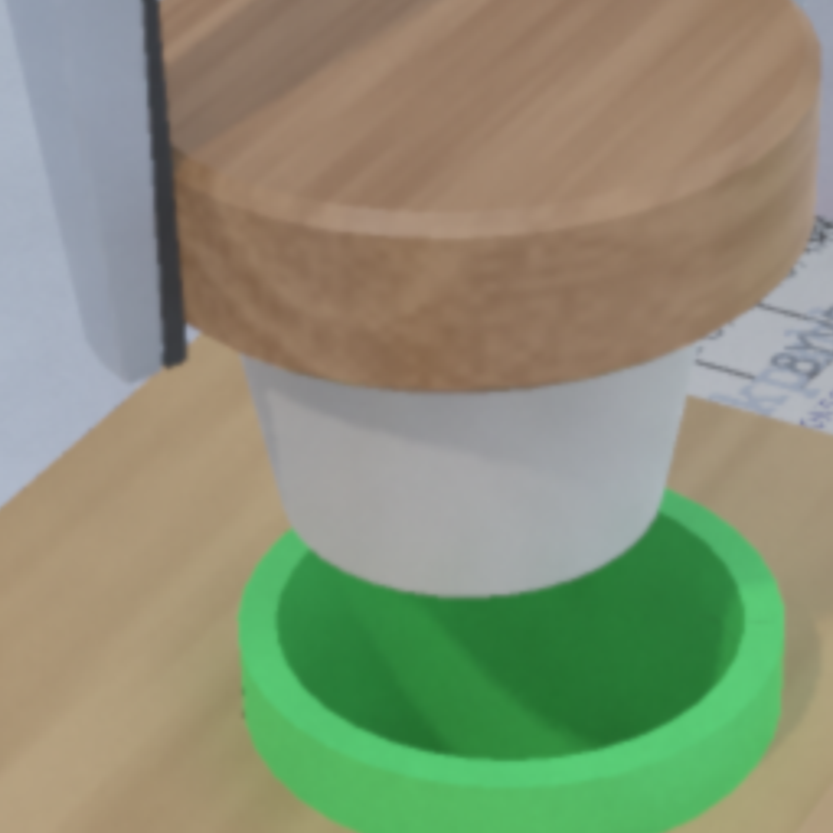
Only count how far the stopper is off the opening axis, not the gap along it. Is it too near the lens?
No
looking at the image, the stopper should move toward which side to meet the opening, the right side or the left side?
the right side
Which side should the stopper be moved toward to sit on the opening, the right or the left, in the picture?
right
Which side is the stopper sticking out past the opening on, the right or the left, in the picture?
left
